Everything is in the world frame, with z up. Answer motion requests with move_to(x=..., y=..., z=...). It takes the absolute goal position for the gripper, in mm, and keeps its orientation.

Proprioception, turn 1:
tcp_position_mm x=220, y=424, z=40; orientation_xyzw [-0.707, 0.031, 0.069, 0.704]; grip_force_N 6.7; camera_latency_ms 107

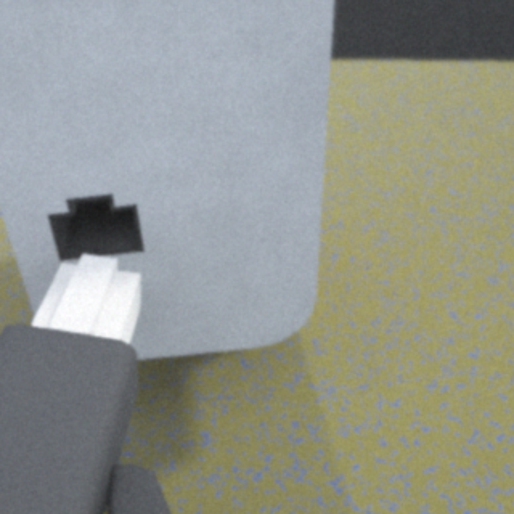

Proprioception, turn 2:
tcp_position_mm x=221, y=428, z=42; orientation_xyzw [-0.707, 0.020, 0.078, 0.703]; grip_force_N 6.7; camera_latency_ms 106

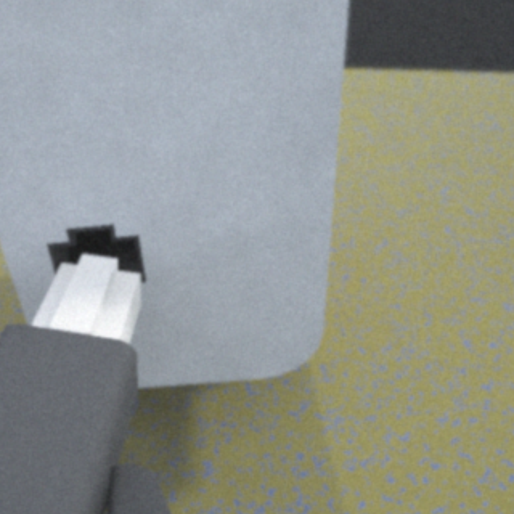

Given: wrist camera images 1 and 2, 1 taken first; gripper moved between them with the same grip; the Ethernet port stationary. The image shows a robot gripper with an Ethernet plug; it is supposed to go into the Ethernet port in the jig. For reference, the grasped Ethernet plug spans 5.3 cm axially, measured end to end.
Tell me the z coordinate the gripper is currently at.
42
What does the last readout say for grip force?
6.7 N
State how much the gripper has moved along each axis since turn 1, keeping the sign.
x=1, y=4, z=2
